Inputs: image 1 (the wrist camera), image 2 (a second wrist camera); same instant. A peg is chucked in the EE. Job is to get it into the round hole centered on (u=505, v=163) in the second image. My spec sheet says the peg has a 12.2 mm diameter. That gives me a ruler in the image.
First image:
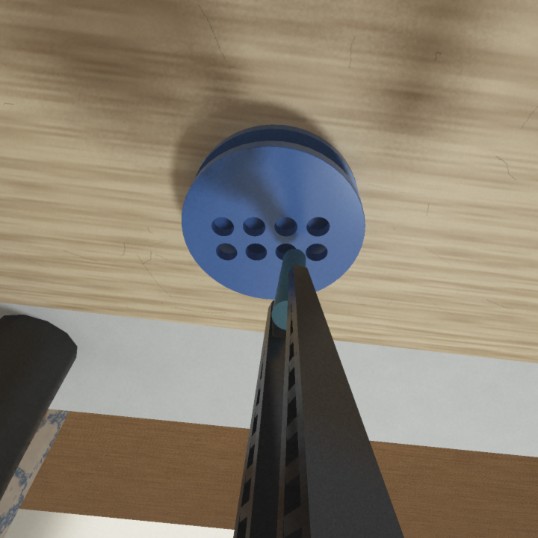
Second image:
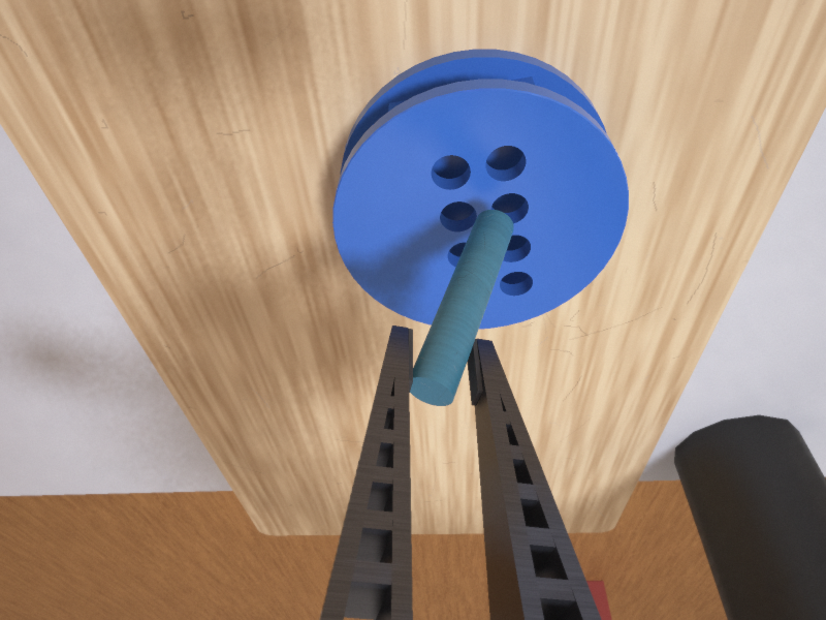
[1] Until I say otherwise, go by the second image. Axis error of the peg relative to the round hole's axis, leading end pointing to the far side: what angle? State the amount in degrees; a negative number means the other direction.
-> -1

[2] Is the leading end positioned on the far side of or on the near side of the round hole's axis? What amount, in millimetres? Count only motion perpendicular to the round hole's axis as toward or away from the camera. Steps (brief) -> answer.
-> The second image: leading end at (494, 225), round hole at (505, 163)
The first image: leading end at (294, 259), round hole at (316, 252)
Let g be the gap along the axis, d the offset away from the second image's camera, and s the offset to the right in the second image
s ≈ -6.6 mm
In the second image it looks 17.4 mm out along the axis: 0.52 g + 0.85 d + 0.03 s = 17.4
In the first image it looks 3.0 mm out along the axis: 0.61 g - 0.03 d + 0.79 s = 3.0
Solving: g = 14.1 mm, d = 12.1 mm
Answer: far side, 12.1 mm

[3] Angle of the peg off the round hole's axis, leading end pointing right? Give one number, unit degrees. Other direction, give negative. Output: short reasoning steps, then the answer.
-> Leading end at (494, 225)
50 mm back along its center line: (446, 349)
If it were straight, that would be at (512, 346)
The difference has a component of 66.9 px left
At about 3.93 px/mm, that's 66.9 / 3.93 = 17.0 mm
Its rear end leans asin(17.0 / 50) = 20° that way, so its leading end points right
Answer: 20

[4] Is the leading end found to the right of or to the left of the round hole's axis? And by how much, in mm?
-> left, 6.6 mm

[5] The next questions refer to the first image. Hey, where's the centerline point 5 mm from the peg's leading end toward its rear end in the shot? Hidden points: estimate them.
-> (294, 262)

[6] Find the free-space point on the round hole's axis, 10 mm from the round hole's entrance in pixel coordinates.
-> (317, 263)

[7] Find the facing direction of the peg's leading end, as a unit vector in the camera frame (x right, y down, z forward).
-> [0.11, -0.35, 0.93]

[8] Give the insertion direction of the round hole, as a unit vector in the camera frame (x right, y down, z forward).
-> [0.06, -0.65, 0.76]

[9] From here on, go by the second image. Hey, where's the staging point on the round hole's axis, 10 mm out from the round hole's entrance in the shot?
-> (509, 181)

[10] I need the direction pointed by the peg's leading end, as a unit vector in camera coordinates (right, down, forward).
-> [0.34, -0.74, 0.58]

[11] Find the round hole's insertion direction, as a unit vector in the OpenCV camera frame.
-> [0.01, -0.71, 0.70]

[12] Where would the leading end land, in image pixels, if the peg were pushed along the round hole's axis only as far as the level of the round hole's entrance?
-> (490, 199)

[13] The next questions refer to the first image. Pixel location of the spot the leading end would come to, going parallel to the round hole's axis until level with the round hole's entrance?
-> (294, 244)

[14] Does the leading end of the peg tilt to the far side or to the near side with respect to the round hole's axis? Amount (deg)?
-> far side, 20°
